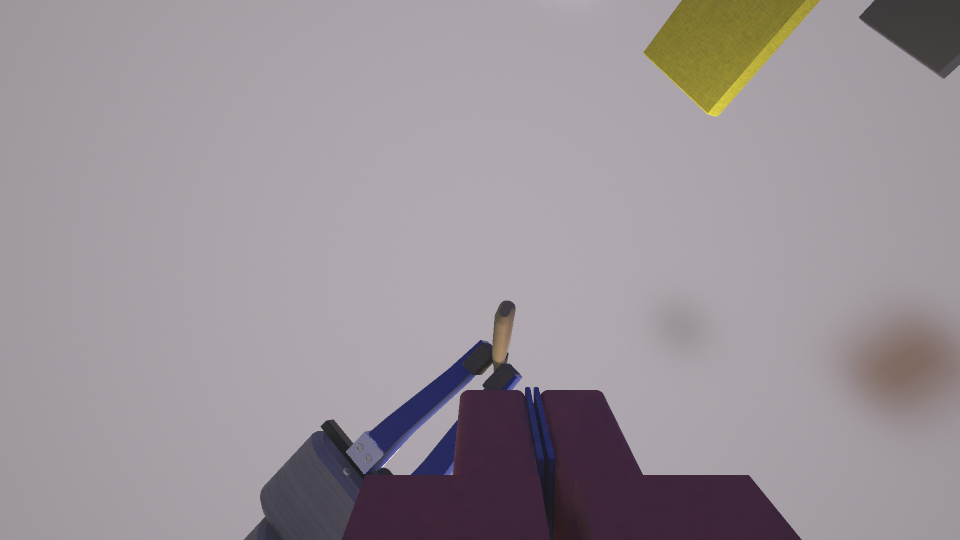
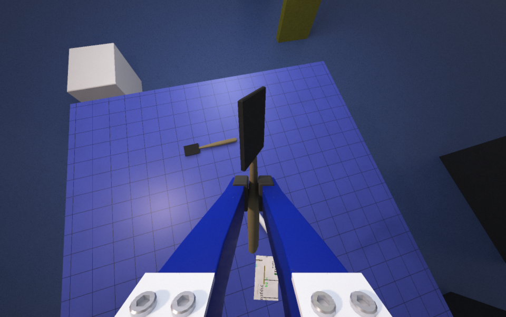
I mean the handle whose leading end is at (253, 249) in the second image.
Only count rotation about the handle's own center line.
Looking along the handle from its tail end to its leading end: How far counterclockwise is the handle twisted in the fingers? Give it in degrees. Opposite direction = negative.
-23
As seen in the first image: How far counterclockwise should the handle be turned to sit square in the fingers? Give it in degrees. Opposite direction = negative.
-23
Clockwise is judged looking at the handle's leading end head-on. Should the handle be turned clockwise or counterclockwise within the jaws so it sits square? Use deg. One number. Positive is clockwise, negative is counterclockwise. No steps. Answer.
23
